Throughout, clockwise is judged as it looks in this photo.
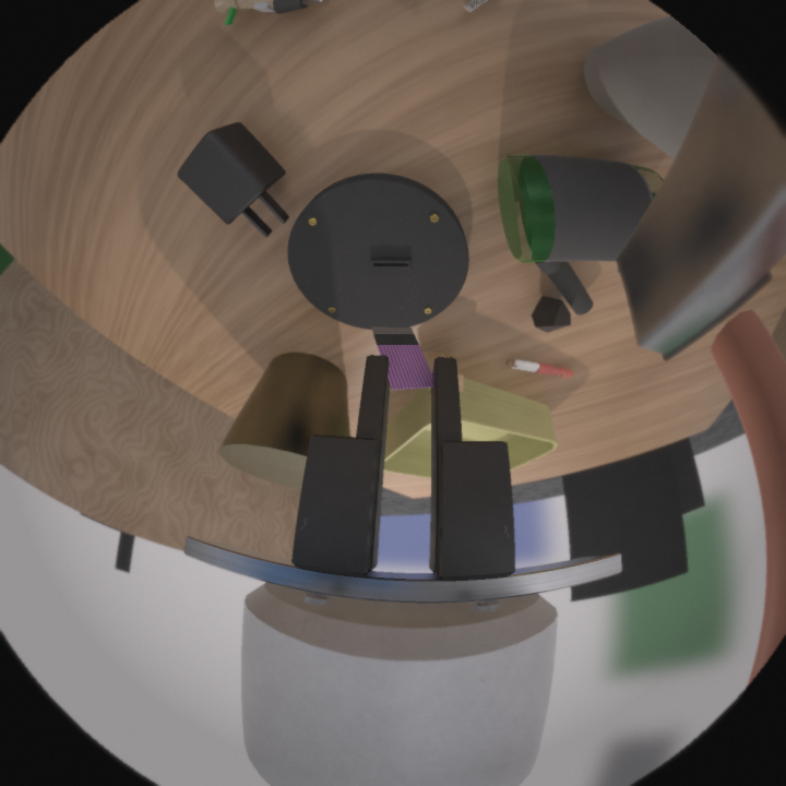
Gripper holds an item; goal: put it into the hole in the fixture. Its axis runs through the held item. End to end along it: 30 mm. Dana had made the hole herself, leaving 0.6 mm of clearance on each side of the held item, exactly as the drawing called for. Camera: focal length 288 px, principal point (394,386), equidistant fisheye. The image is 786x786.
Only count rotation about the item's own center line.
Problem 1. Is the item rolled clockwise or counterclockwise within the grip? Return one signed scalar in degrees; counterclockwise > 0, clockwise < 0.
-16
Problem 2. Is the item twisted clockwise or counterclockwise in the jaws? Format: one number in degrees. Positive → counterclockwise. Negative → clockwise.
-16
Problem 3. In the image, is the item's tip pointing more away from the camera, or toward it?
away
